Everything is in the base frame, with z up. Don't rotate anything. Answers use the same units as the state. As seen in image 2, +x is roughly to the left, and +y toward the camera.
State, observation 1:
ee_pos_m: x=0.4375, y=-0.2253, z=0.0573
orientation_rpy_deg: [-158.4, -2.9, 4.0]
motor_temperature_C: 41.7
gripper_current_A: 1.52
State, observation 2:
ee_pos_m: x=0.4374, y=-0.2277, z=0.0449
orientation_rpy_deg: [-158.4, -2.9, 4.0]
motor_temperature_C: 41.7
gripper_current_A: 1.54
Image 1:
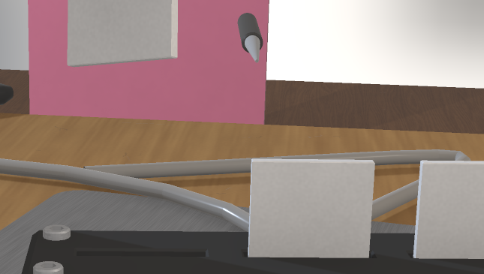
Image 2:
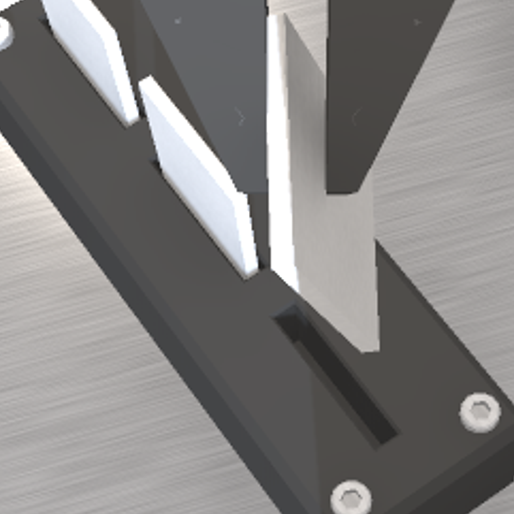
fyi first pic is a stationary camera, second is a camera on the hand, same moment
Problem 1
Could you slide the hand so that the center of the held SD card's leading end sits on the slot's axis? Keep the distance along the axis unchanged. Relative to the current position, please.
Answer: x=0.0046, y=-0.0017, z=0.0000

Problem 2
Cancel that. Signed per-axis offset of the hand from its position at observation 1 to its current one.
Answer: x=-0.0001, y=-0.0024, z=-0.0124
